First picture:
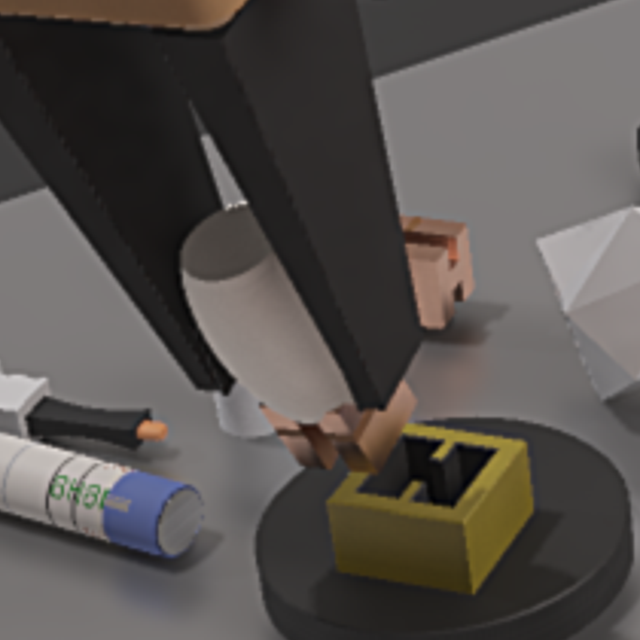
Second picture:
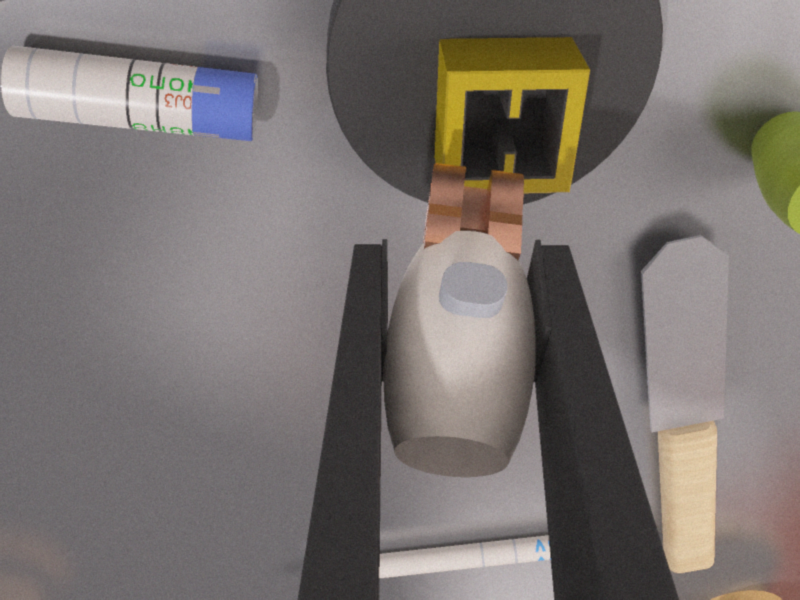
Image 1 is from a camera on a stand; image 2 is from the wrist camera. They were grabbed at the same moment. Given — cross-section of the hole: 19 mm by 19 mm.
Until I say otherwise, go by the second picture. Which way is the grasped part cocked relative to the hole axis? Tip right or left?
Right

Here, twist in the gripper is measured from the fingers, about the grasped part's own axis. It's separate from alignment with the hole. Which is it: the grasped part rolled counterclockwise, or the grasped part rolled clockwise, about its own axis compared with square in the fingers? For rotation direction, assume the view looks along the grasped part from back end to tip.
Clockwise

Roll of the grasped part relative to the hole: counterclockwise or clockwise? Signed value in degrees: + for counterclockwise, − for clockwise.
-4

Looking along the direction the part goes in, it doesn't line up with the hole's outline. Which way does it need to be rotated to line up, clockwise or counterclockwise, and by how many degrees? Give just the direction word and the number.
counterclockwise 4

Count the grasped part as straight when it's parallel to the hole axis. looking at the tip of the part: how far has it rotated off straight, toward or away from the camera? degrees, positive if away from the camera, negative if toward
-16°

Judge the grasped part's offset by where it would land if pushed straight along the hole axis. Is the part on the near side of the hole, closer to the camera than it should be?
No

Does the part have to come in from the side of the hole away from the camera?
Yes
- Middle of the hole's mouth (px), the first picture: (427, 469)
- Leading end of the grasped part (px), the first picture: (360, 436)
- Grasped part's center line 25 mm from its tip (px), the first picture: (302, 348)
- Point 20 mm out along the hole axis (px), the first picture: (415, 379)
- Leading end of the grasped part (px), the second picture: (472, 195)
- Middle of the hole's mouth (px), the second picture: (512, 136)
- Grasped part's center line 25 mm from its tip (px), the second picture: (463, 305)
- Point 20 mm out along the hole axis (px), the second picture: (530, 190)
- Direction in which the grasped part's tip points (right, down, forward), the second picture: [0.11, -0.85, 0.52]
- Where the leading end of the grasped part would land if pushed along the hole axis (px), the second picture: (466, 167)
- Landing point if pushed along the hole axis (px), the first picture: (367, 483)

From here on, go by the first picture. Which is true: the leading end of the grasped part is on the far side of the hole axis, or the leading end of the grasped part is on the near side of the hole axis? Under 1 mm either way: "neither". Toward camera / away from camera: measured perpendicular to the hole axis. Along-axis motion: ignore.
Near side

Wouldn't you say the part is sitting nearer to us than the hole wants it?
Yes
